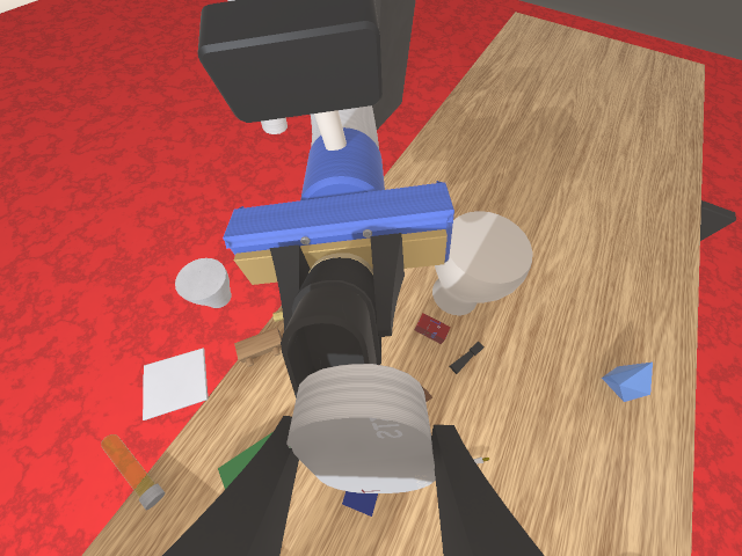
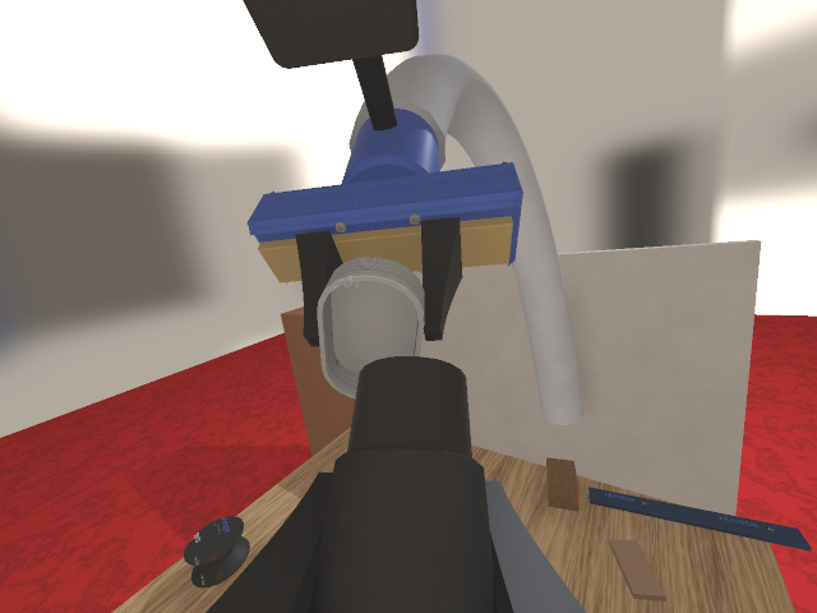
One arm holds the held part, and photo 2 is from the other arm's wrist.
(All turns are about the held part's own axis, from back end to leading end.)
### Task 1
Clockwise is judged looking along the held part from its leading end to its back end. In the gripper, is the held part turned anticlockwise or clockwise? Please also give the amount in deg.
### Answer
12.9 degrees clockwise
